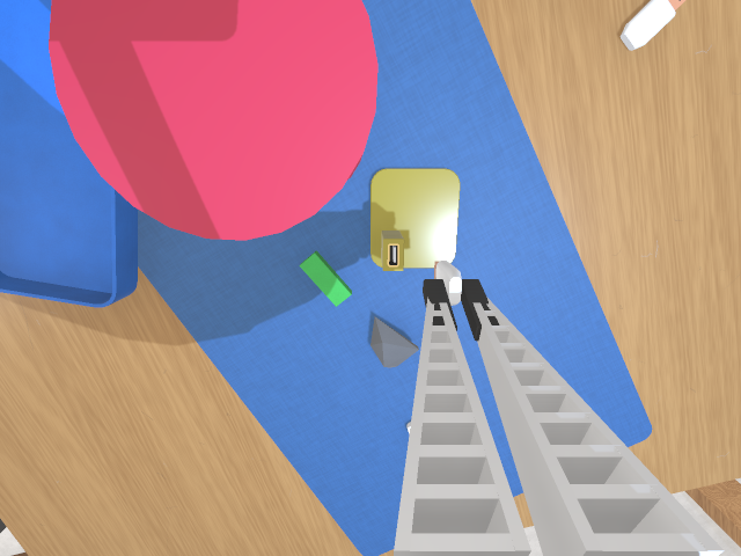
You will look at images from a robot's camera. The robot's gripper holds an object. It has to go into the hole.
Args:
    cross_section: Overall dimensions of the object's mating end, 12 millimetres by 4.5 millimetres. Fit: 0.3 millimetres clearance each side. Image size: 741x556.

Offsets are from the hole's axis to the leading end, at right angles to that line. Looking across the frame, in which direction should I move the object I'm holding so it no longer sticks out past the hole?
To the left.
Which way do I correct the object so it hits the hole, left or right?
left
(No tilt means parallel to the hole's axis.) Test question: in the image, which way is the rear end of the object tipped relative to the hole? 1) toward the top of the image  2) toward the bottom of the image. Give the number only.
1
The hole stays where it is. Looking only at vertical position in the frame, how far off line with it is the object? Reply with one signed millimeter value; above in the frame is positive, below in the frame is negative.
-2.2 mm
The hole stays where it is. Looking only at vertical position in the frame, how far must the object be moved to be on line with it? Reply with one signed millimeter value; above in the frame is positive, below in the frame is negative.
+2.2 mm
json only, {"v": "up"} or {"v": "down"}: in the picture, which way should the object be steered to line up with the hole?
{"v": "up"}
